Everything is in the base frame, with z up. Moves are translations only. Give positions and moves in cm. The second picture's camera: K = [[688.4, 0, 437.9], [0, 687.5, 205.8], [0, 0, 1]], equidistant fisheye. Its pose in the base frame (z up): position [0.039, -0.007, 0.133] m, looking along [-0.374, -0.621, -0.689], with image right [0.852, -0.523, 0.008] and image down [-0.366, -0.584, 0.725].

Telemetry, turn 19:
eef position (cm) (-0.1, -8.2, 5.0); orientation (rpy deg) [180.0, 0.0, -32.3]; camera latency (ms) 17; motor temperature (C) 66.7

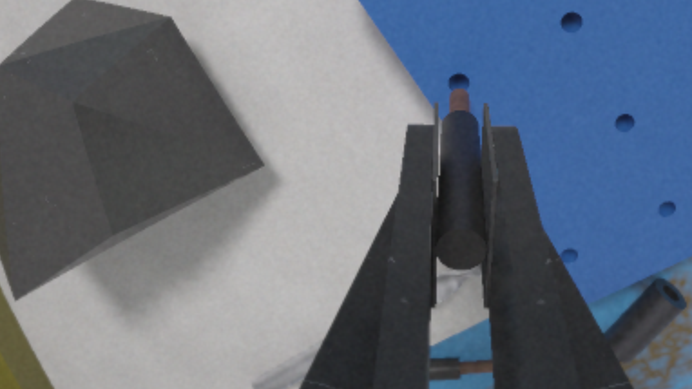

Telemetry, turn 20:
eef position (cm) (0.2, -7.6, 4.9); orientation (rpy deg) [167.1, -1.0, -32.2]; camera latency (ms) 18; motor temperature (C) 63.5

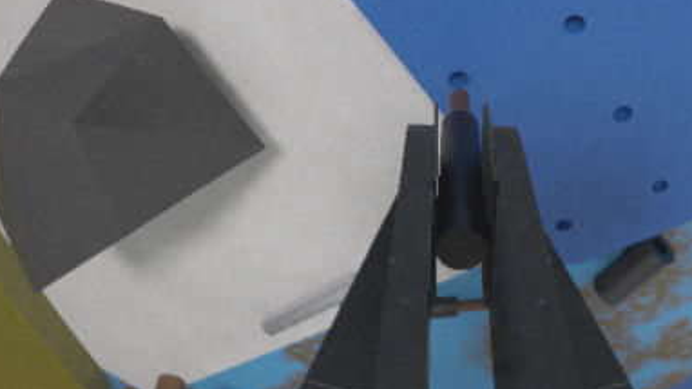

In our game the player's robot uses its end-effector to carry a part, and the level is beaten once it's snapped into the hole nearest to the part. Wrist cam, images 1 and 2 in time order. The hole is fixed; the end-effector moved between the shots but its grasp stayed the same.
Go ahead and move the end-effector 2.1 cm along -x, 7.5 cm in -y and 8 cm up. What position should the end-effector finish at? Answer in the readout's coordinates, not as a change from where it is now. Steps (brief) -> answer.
Now at (0.2, -7.6, 4.9)
Move by (-2.1, -7.5, 8.0)
x: 0.2 - 2.1 = -1.9
y: -7.6 - 7.5 = -15.1
z: 4.9 + 8.0 = 12.9
Answer: (-1.9, -15.1, 12.9)
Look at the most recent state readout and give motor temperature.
63.5 C
